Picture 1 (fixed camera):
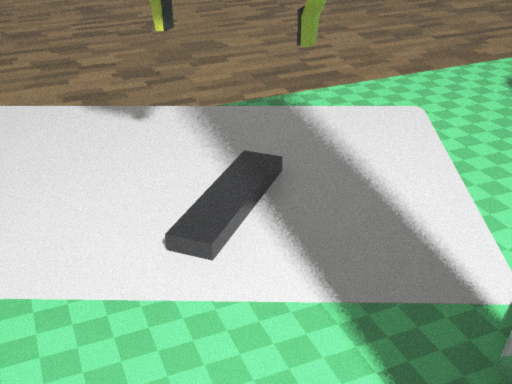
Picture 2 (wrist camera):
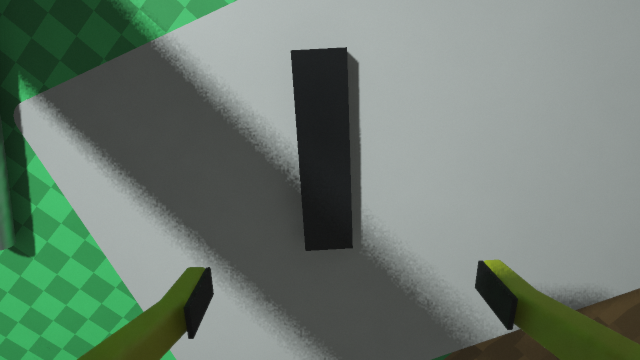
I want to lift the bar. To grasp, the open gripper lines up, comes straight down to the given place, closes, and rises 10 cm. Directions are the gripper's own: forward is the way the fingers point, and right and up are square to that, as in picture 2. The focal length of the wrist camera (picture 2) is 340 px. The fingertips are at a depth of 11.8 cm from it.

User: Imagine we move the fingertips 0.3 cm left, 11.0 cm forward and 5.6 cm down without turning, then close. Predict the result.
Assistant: The fingers miss it, and close on air.
